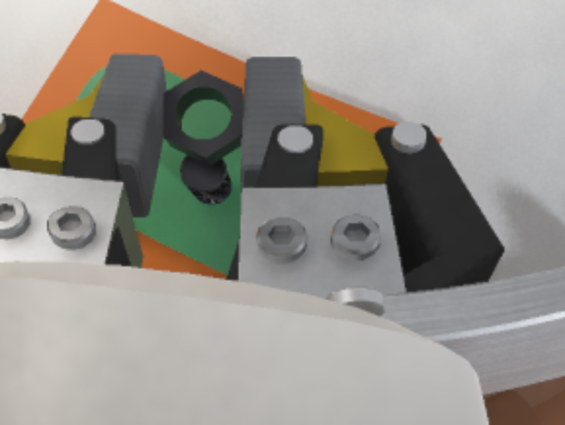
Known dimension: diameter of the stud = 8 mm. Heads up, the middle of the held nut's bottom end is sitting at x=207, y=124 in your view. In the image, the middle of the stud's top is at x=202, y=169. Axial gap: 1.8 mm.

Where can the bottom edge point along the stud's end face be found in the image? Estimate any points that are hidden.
x=202, y=191
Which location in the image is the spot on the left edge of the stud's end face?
x=180, y=168
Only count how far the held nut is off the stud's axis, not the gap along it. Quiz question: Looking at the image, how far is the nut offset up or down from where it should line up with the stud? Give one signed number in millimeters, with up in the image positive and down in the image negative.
+7.6 mm
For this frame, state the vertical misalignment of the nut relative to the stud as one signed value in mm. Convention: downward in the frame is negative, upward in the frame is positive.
+7.6 mm
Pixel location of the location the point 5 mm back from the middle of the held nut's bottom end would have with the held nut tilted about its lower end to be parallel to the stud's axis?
x=204, y=115
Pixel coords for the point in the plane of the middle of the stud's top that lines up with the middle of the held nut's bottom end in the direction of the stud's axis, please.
x=208, y=126
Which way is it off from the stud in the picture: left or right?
Right
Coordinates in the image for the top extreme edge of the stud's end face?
x=203, y=147
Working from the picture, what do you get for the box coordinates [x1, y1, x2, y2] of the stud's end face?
[180, 147, 225, 191]
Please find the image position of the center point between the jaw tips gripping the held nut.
x=206, y=85
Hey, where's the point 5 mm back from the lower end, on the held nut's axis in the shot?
x=204, y=115
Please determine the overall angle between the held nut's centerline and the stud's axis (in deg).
1°
